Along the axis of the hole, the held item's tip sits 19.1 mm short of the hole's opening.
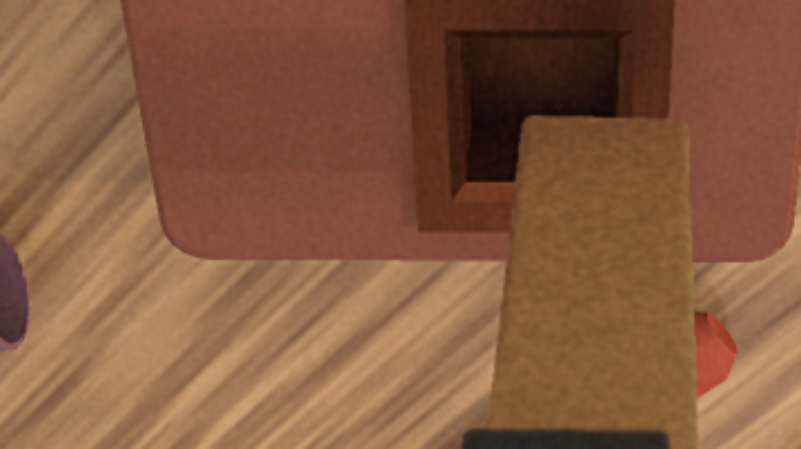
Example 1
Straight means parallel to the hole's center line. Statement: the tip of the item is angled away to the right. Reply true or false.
true
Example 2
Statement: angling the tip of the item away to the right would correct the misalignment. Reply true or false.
false
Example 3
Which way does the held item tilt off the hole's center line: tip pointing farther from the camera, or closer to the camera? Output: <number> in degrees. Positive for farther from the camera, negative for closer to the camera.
-4
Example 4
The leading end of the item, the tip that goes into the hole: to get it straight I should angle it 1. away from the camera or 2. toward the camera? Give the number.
1
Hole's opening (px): (540, 119)
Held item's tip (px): (603, 189)
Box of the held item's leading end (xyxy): [521, 115, 688, 258]
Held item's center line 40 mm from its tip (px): (595, 394)
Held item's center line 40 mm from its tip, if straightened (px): (610, 372)
